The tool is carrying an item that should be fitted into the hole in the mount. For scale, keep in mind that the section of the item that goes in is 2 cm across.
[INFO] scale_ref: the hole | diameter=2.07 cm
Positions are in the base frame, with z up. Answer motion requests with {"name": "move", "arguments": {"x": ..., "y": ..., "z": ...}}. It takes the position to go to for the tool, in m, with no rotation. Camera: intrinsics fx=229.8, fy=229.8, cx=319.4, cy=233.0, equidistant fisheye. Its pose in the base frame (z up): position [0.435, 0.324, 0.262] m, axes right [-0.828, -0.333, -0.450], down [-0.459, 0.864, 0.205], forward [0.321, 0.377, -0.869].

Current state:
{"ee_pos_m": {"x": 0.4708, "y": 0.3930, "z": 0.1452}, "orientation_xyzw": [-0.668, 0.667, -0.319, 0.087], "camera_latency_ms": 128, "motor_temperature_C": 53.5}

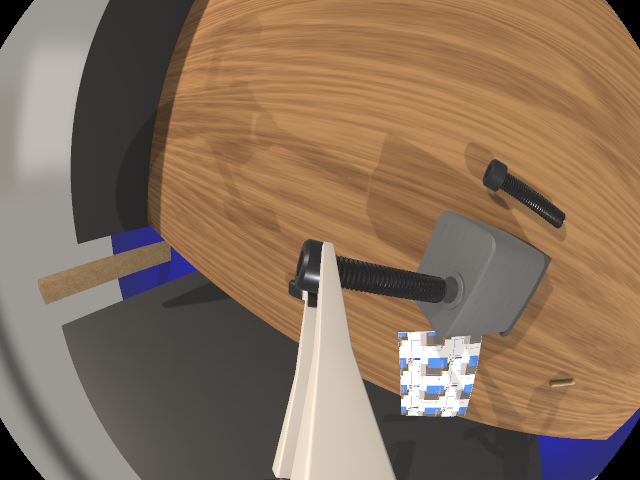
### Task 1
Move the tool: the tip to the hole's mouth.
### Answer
{"name": "move", "arguments": {"x": 0.4637, "y": 0.3889, "z": 0.1445}}
